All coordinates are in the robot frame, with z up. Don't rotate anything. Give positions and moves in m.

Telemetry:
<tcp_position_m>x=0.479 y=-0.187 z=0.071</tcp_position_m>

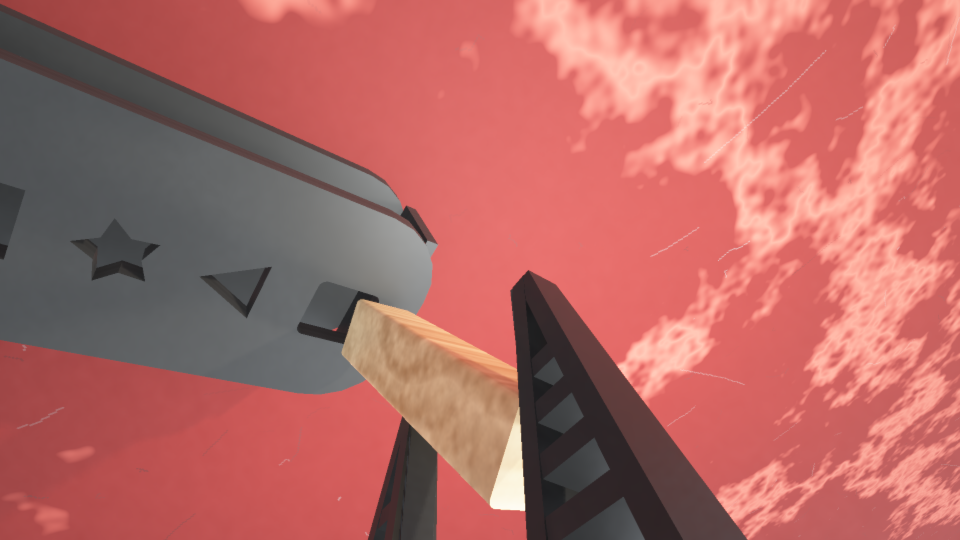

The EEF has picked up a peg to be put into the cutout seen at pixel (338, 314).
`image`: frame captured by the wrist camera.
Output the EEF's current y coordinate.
-0.187

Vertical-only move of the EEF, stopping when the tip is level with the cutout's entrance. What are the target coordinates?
x=0.479 y=-0.187 z=0.066
